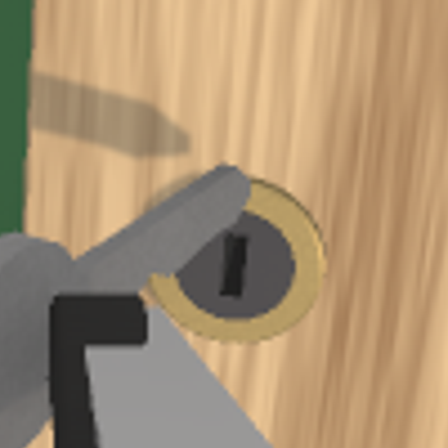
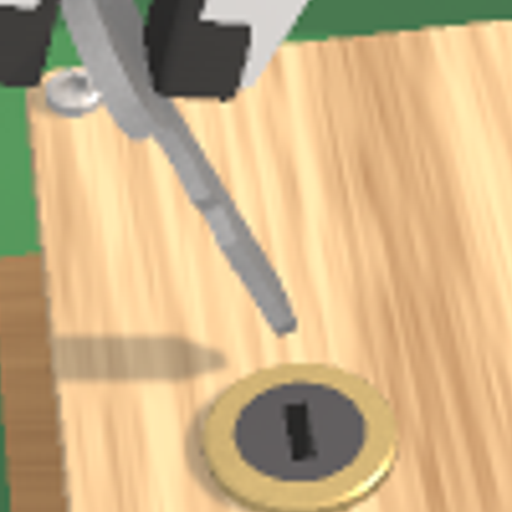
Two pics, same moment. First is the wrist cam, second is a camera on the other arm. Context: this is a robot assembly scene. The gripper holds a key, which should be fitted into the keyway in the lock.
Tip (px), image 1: (241, 187)
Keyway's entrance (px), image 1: (233, 265)
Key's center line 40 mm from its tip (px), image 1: (19, 340)
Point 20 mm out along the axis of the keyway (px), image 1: (207, 356)
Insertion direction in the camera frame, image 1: [0.26, -0.27, 0.93]
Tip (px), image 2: (287, 326)
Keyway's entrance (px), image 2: (300, 431)
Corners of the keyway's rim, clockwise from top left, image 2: (282, 405), (307, 402), (317, 458), (292, 461)
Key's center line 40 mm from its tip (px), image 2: (121, 52)
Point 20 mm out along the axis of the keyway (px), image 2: (294, 287)
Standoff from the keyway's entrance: 4 mm
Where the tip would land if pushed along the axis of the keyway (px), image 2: (288, 351)
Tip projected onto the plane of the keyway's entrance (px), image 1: (245, 173)
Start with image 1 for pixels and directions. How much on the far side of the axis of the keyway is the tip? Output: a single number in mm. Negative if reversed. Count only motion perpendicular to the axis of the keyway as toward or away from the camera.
-10
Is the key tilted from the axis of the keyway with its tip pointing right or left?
Right
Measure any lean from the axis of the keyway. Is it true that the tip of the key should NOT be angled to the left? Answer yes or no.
no
